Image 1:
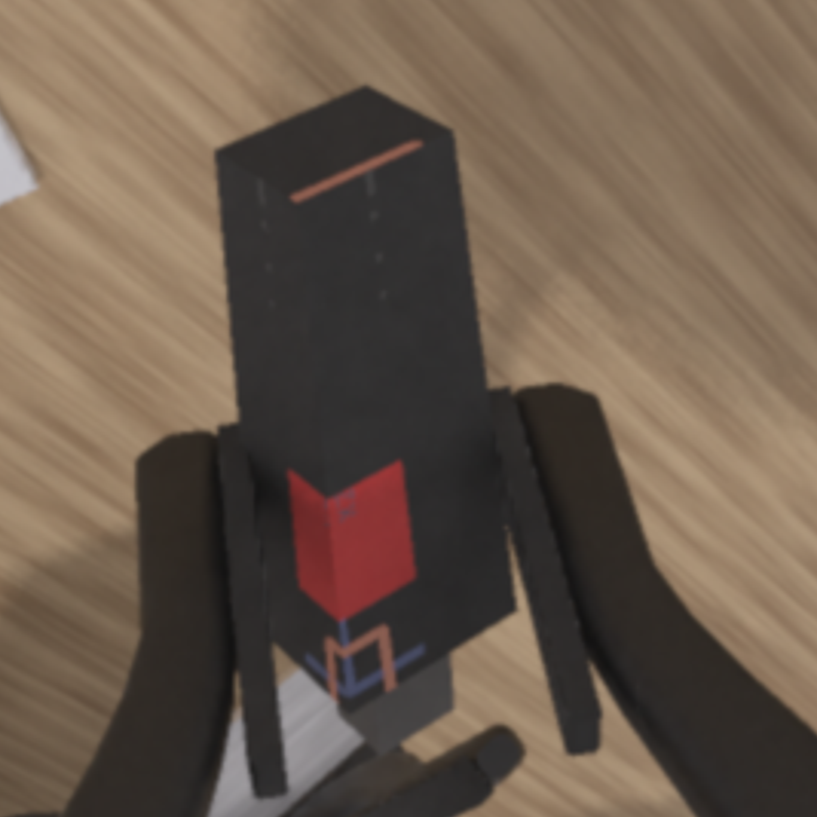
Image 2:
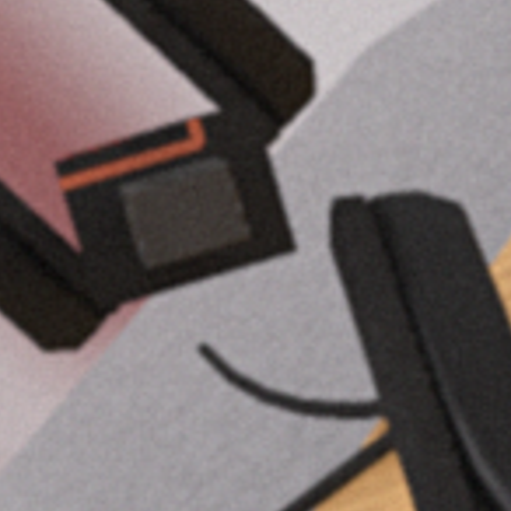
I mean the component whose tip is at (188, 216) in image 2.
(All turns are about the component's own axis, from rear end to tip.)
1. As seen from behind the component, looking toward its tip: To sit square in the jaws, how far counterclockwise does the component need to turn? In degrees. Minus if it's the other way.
-30

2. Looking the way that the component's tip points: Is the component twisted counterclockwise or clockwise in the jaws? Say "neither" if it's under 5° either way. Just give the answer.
counterclockwise

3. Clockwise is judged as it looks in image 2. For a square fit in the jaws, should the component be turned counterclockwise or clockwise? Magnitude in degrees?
counterclockwise, 30°
